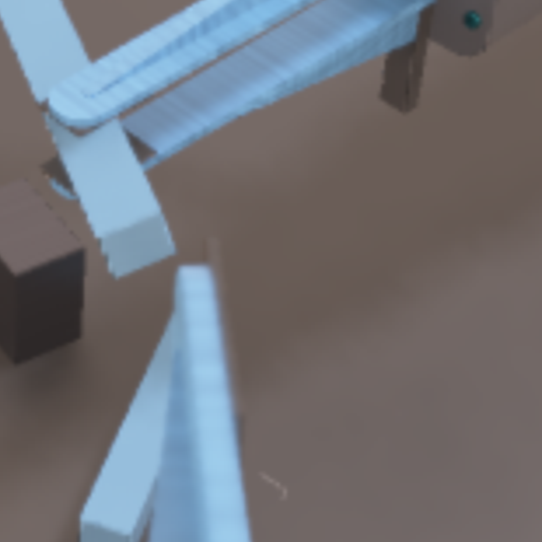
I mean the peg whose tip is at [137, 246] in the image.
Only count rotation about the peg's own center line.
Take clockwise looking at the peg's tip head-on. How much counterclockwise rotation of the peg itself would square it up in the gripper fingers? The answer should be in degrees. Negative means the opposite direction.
-16

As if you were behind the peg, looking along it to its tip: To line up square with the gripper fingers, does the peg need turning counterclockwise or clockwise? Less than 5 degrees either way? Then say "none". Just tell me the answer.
counterclockwise
